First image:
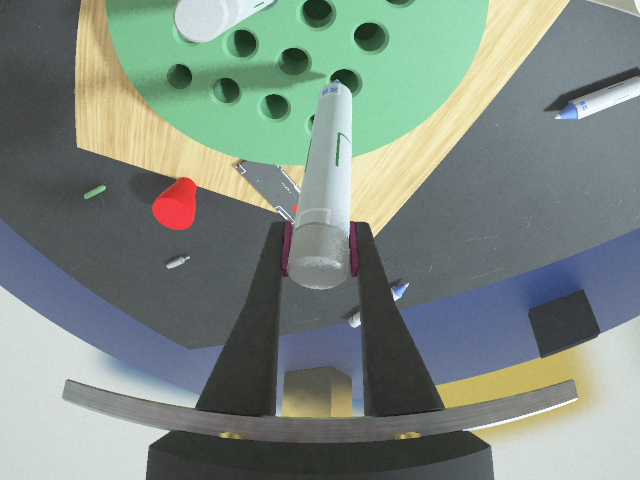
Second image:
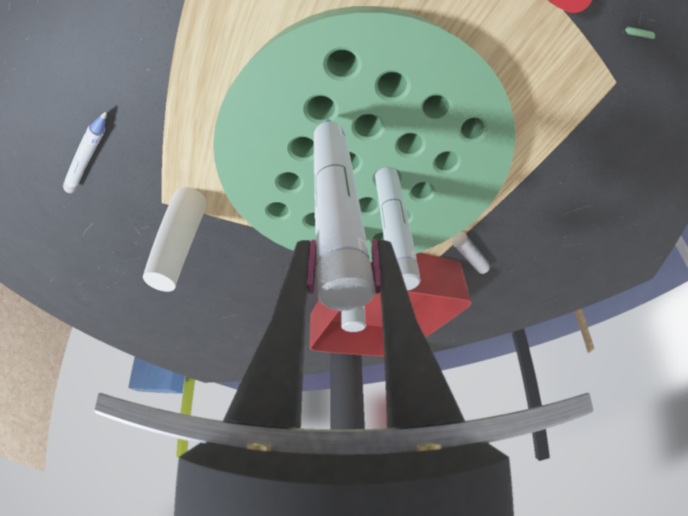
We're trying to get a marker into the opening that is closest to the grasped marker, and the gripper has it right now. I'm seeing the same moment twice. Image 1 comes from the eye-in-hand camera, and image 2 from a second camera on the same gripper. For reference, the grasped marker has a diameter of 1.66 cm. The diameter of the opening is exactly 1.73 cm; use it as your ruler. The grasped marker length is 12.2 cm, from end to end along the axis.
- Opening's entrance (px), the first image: (344, 83)
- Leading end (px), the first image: (336, 80)
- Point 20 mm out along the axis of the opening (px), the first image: (345, 96)
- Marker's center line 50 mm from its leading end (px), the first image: (332, 127)
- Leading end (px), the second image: (328, 119)
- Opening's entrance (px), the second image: (320, 109)
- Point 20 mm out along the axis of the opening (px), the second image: (319, 124)
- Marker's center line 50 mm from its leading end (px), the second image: (332, 162)
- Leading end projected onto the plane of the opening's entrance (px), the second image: (328, 115)
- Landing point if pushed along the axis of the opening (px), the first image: (336, 77)

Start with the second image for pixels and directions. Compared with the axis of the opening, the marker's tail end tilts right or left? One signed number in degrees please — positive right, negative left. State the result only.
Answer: +3

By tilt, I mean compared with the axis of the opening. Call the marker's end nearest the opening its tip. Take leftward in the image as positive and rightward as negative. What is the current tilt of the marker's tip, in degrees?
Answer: 3°

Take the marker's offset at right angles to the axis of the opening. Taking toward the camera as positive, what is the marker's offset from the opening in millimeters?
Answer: -3.7 mm

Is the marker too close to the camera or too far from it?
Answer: Too far

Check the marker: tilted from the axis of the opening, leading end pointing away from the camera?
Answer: Yes

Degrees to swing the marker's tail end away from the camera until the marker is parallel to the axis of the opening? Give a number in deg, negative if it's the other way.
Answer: +5

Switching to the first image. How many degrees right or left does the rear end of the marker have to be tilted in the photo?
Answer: 4° right.

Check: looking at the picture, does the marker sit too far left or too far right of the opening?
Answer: Too far left

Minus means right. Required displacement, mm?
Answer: -3.8 mm
